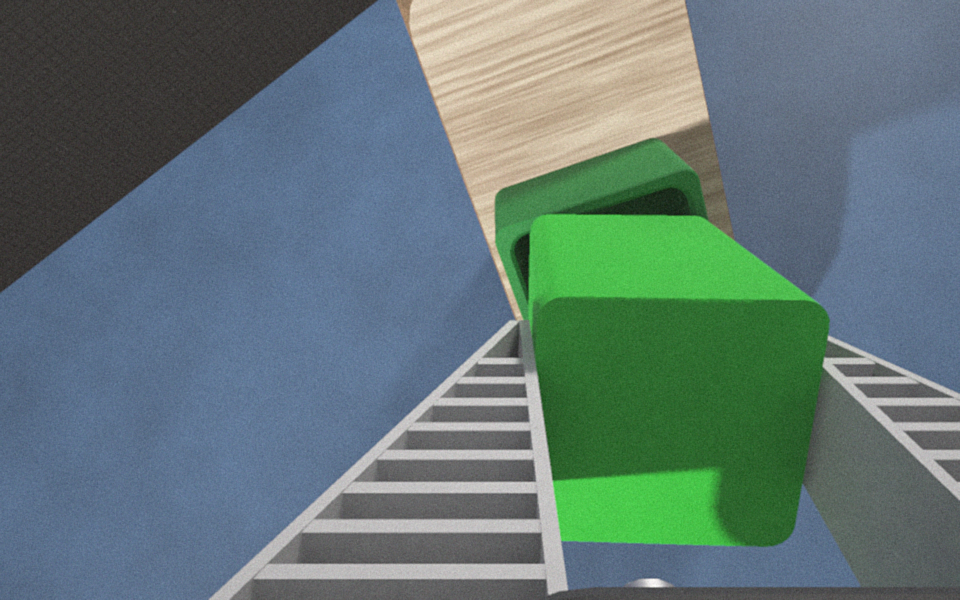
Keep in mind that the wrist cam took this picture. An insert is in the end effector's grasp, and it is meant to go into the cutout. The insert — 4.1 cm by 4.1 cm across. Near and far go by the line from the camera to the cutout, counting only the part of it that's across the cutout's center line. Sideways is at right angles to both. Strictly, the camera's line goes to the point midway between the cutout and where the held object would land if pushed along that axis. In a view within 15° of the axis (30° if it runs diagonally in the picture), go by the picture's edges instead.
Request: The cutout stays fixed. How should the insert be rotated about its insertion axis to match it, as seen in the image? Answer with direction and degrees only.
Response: counterclockwise 19 degrees
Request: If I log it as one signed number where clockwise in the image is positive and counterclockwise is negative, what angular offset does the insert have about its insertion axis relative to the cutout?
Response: 19°
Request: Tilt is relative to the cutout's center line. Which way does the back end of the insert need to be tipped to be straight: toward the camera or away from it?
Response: The back end needs to be tipped away from the camera.
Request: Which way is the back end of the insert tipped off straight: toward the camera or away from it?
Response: The back end is tipped toward the camera.
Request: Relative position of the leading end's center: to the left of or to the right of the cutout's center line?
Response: left
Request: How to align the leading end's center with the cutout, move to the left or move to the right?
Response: right
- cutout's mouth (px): (618, 290)
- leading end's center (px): (615, 301)
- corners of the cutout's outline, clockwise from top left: (509, 241), (684, 183), (720, 337), (560, 384)
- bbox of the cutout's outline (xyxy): [509, 183, 720, 384]
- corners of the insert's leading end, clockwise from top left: (530, 214), (713, 216), (695, 382), (526, 379)
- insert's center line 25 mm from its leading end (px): (632, 340)
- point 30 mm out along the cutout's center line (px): (643, 352)
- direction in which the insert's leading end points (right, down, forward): [0.04, -0.31, 0.95]
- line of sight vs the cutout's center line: 26 degrees
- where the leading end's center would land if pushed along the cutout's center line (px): (612, 292)
